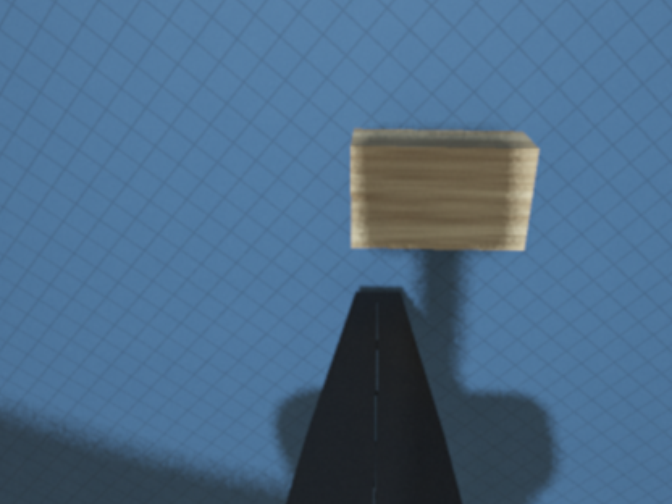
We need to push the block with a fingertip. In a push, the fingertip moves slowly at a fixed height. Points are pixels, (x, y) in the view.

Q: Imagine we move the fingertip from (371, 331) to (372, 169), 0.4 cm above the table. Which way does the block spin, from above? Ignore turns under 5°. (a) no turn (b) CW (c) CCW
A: b
